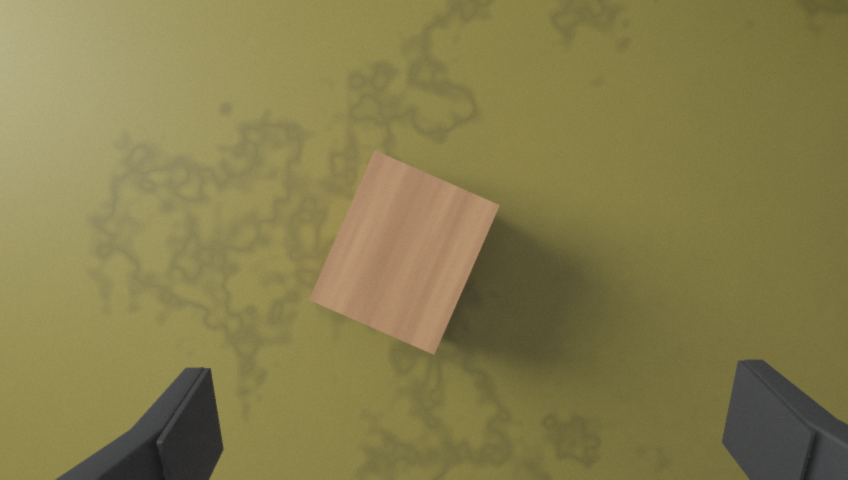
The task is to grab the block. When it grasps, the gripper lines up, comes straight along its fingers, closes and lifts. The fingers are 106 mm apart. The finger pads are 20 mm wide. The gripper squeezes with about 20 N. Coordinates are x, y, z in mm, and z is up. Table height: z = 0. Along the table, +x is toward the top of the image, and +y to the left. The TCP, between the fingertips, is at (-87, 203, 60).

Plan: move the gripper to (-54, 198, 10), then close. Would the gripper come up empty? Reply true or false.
false

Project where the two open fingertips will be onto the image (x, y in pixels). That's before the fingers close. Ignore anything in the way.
(296, 248) and (653, 244)

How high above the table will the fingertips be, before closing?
10 mm
